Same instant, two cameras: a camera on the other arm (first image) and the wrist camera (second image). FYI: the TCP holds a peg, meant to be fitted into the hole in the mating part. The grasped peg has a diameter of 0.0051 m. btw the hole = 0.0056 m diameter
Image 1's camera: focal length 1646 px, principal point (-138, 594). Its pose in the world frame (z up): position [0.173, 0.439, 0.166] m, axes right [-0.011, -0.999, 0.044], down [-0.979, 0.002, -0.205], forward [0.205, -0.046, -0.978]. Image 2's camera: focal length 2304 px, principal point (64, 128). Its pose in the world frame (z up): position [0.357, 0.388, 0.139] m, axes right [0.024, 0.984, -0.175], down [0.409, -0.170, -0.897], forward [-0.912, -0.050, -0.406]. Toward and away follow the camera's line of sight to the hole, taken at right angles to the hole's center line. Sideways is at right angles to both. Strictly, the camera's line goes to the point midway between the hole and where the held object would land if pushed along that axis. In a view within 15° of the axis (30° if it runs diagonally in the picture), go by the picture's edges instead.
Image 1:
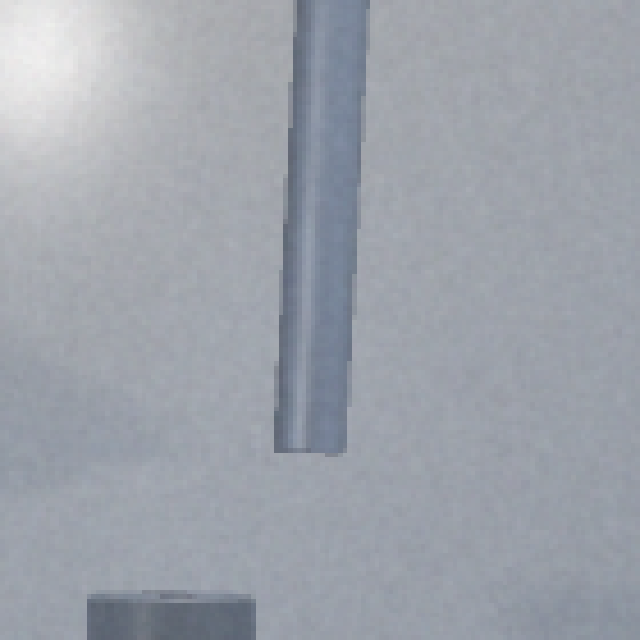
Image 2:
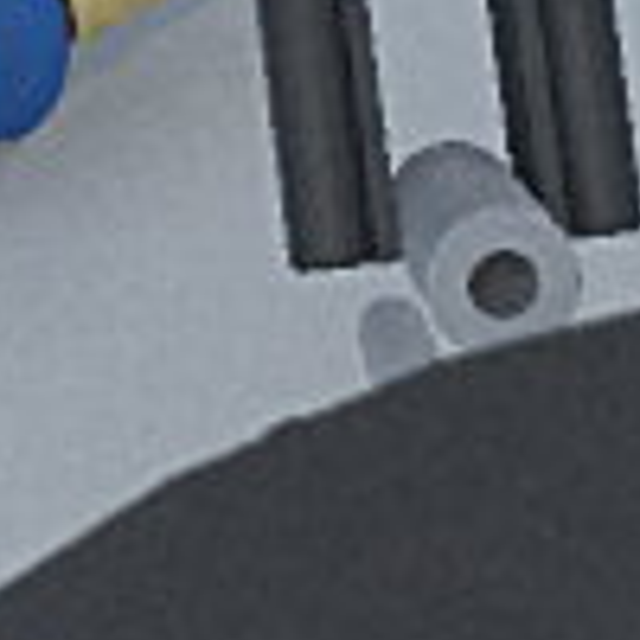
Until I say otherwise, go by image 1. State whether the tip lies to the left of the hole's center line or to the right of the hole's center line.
right
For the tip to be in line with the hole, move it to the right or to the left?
left
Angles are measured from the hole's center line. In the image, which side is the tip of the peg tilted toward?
Left
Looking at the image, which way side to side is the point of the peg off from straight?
Left
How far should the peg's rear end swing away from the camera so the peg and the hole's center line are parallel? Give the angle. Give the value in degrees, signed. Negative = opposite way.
+1
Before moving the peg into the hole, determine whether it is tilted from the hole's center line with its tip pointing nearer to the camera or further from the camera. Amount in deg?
1° further
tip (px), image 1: (309, 452)
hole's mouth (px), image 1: (170, 594)
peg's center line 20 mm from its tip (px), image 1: (323, 173)
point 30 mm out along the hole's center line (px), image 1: (173, 181)
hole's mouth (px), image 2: (503, 284)
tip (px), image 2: (392, 329)
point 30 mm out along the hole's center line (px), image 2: (581, 398)
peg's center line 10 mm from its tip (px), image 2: (404, 364)
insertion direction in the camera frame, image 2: [0.02, -0.18, 0.98]
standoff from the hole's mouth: 10.3 mm
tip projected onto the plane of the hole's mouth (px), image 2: (376, 294)
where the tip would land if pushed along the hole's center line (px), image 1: (308, 594)
